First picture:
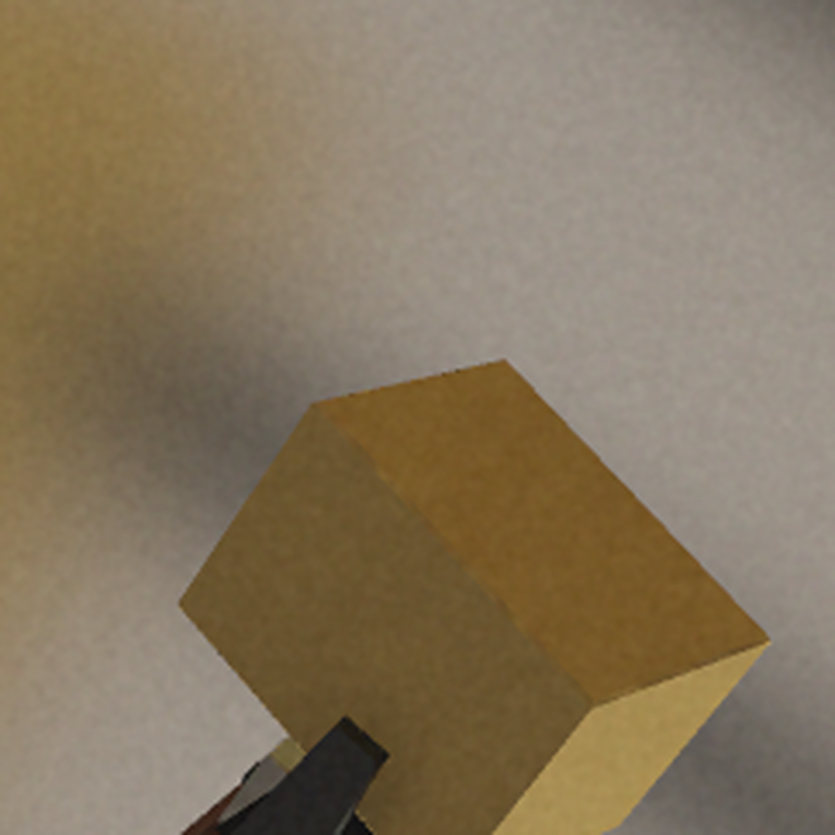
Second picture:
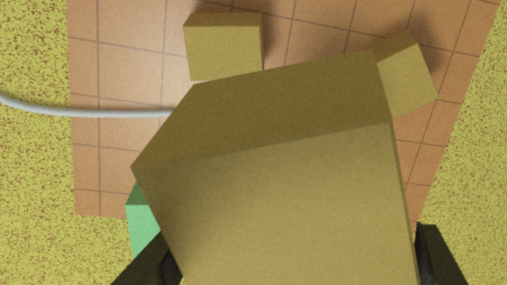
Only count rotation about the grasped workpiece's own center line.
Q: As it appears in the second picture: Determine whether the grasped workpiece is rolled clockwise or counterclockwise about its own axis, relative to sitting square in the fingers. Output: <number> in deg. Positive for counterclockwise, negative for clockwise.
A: 13

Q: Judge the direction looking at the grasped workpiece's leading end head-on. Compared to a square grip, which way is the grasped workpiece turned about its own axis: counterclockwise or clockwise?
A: Clockwise
